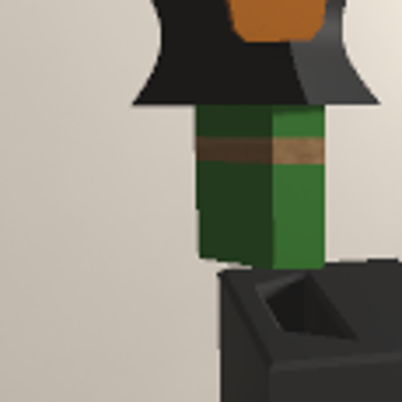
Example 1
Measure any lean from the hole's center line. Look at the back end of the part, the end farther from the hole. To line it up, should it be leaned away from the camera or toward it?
Toward it
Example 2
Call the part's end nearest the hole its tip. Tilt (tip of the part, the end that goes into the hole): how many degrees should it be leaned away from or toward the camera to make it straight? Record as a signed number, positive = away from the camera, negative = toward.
10°
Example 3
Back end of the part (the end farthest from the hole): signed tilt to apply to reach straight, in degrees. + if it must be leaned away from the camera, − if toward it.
-10°
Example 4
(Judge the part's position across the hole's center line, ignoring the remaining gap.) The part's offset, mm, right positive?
-7.0 mm
